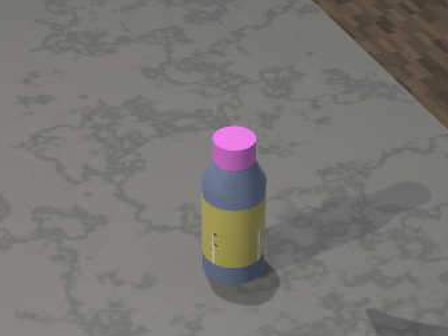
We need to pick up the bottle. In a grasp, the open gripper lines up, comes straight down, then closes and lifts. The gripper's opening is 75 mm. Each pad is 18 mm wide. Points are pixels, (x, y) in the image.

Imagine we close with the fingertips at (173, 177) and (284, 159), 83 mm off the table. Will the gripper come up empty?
No
